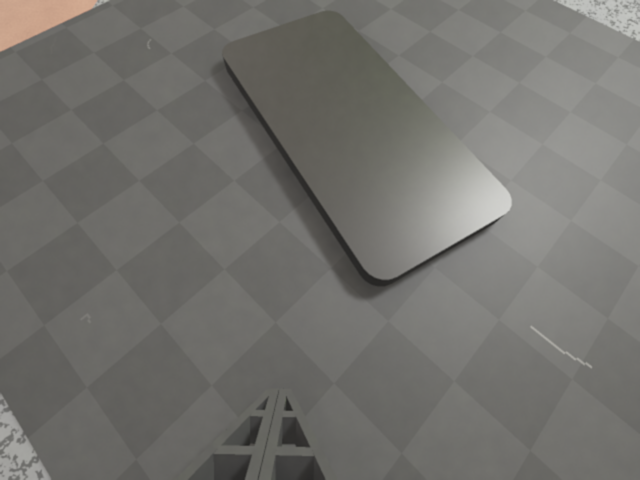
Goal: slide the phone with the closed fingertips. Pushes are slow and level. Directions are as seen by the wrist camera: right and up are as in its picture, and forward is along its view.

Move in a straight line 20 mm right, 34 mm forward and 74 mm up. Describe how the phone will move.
It slides, and turns counterclockwise by about 10° (seen from above).

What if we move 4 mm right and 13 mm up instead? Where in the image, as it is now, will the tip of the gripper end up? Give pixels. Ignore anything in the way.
[292, 352]

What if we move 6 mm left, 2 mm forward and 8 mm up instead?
[262, 367]
